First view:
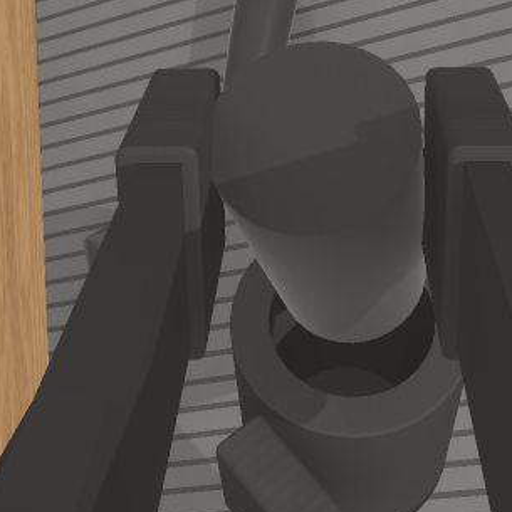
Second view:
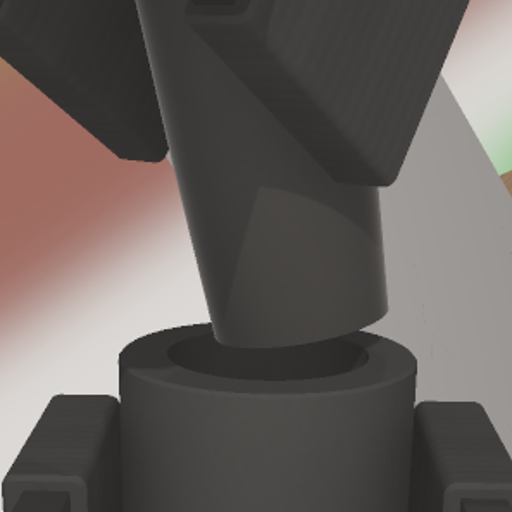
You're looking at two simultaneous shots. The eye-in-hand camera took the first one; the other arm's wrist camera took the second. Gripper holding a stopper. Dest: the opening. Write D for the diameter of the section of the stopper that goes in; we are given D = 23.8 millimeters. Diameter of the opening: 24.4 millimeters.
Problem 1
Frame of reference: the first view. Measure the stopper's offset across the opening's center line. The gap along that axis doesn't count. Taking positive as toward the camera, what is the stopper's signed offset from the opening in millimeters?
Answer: -6 mm

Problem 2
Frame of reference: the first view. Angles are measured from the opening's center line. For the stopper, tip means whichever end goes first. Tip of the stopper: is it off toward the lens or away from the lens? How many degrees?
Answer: Away from the lens, 8°

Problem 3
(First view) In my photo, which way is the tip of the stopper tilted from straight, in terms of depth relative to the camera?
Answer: Away from the camera

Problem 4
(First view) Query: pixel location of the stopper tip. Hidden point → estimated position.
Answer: [351, 271]

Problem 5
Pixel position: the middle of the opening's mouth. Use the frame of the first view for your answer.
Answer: [352, 318]

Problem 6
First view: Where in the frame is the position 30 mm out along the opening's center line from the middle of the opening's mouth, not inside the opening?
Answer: [357, 209]

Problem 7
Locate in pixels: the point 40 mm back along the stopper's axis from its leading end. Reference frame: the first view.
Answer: [316, 148]

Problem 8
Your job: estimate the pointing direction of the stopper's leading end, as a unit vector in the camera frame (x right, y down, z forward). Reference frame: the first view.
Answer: [0.13, 0.47, 0.87]

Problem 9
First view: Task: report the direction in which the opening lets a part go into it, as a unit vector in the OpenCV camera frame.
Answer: [0.00, 0.59, 0.81]

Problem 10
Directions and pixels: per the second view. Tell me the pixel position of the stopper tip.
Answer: [301, 321]

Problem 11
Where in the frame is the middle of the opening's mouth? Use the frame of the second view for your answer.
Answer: [268, 353]

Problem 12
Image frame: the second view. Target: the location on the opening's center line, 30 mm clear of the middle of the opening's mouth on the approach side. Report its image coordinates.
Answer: [272, 90]

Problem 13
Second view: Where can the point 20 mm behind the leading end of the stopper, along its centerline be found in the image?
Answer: [274, 155]

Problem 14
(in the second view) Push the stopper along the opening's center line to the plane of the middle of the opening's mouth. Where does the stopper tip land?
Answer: [300, 344]

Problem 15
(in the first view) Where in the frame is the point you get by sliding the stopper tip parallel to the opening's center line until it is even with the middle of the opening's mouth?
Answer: [351, 281]
